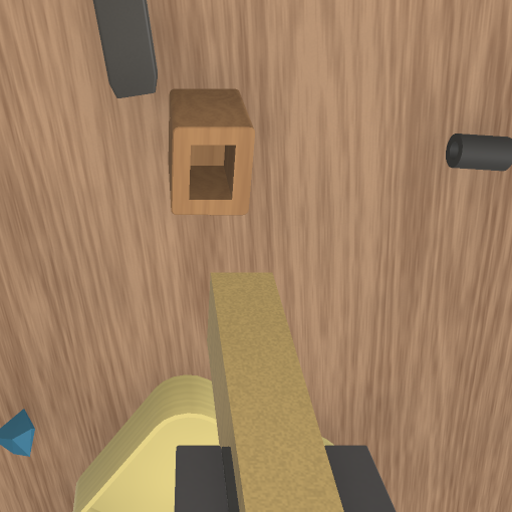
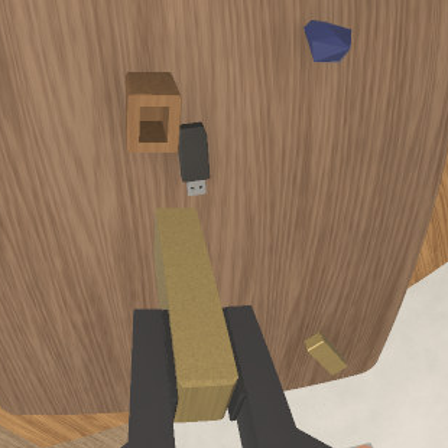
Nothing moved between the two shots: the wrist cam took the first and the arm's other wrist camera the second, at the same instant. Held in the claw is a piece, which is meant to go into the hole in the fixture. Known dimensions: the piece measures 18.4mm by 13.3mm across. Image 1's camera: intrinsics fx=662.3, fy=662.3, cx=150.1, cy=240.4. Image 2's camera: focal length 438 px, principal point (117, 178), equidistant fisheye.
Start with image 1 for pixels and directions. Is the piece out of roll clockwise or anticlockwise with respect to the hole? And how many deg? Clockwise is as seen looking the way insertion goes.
0°
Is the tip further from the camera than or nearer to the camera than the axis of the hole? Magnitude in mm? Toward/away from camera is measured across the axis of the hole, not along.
Nearer, 4 mm
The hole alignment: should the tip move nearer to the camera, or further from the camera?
Further
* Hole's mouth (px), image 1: (211, 173)
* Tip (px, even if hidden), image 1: (238, 305)
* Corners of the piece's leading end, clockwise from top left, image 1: (214, 274), (266, 274), (260, 334), (211, 334)
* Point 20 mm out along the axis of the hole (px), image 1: (217, 199)
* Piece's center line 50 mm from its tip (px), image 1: (274, 489)
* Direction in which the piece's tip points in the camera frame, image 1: [0.00, -0.49, 0.87]
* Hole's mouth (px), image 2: (153, 124)
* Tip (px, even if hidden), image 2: (173, 228)
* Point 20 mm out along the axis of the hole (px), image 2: (157, 141)
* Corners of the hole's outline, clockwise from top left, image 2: (139, 106), (169, 106), (167, 142), (138, 142)
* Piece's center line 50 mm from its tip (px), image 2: (193, 341)
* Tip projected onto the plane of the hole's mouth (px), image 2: (155, 132)
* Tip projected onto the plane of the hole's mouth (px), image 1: (209, 161)
